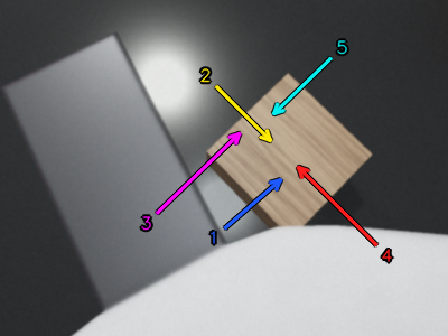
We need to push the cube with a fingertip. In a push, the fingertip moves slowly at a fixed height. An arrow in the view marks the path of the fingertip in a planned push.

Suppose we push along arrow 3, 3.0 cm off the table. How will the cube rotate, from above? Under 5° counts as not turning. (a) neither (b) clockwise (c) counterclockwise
b
